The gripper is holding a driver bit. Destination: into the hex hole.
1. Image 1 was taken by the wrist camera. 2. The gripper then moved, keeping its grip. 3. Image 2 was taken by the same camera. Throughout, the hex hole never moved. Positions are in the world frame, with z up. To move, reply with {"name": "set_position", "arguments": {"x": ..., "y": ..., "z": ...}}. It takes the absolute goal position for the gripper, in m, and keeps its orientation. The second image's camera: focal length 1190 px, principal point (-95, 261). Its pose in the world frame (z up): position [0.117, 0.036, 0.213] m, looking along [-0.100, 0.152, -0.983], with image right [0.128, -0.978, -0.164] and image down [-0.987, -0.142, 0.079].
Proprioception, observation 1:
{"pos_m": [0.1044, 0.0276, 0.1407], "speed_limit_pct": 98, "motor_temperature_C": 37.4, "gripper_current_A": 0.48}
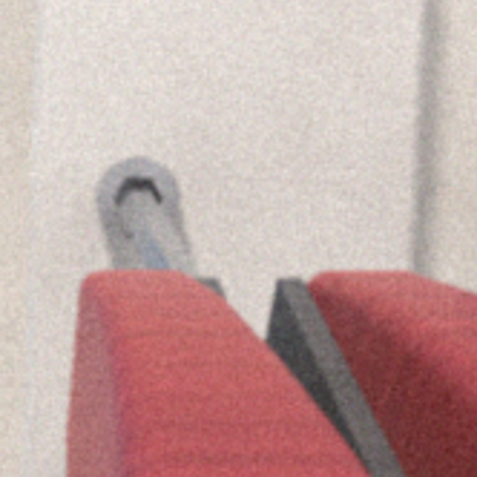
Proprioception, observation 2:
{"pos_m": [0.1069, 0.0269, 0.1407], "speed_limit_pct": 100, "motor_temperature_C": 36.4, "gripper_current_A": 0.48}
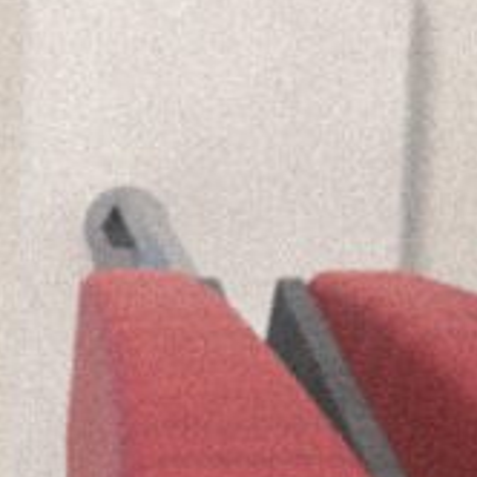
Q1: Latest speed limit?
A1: 100%

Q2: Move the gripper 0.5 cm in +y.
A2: {"name": "set_position", "arguments": {"x": 0.1069, "y": 0.0319, "z": 0.1407}}

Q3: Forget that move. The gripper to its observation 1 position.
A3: {"name": "set_position", "arguments": {"x": 0.1044, "y": 0.0276, "z": 0.1407}}
